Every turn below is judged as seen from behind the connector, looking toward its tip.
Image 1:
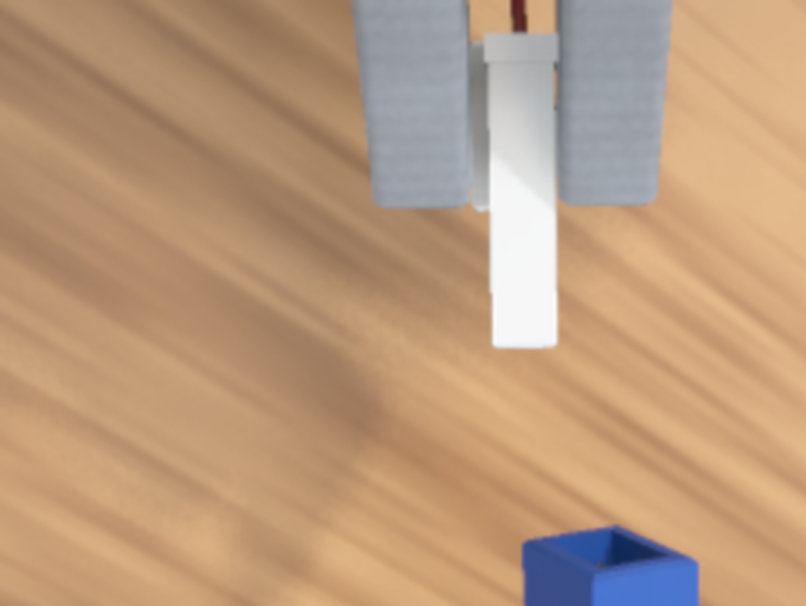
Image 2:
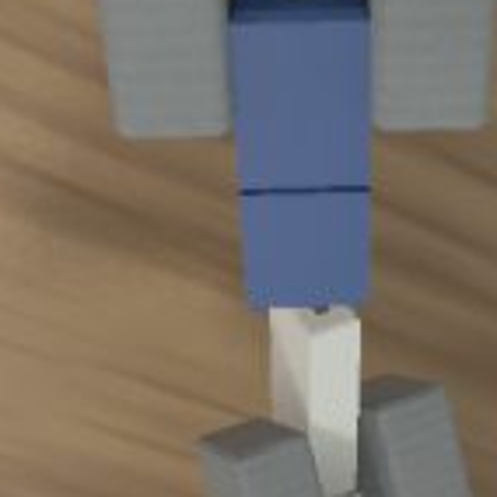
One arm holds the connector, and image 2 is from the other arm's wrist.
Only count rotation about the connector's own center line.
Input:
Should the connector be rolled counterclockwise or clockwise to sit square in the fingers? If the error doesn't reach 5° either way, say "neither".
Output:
neither
